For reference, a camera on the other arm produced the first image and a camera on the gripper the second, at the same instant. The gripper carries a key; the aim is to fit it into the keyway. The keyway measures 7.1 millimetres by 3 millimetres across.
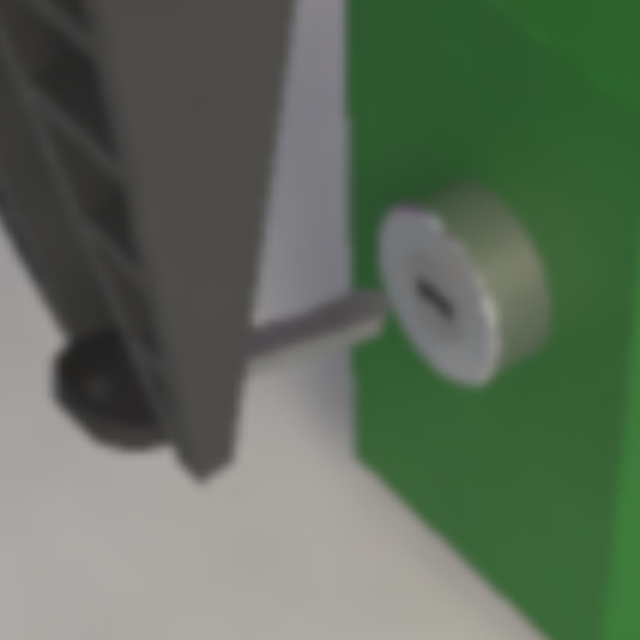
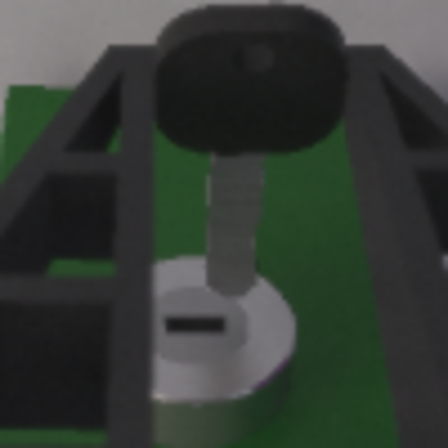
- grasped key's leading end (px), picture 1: (383, 303)
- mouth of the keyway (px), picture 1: (434, 297)
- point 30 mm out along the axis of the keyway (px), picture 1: (235, 405)
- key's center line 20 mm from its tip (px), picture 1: (253, 347)
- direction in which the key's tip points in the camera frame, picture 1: [0.81, -0.37, 0.46]
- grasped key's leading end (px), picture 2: (233, 288)
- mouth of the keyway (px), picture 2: (195, 325)
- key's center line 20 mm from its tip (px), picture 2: (241, 186)
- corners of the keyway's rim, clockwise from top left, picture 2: (164, 316), (225, 316), (226, 334), (164, 334)
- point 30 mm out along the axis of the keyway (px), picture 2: (200, 128)
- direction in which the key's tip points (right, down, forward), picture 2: [0.00, 0.74, 0.68]
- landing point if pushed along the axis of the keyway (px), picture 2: (231, 316)
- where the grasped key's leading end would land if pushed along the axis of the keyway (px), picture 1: (413, 287)

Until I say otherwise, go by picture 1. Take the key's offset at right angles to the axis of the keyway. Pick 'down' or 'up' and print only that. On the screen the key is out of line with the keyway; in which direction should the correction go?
down

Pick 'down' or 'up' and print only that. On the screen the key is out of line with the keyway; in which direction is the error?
up

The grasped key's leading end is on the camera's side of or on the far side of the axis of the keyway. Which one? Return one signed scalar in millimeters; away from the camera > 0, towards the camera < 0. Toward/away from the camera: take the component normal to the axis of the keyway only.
3.9

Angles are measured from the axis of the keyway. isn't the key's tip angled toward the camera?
no

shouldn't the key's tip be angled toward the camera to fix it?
yes

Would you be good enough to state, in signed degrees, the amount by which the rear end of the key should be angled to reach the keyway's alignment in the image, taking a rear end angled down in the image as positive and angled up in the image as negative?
+8°

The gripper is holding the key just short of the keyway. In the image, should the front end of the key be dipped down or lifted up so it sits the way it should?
up

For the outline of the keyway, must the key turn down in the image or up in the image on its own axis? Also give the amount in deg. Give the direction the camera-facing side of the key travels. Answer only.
0°

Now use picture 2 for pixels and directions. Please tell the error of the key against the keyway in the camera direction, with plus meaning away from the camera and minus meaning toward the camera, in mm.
+1.7 mm
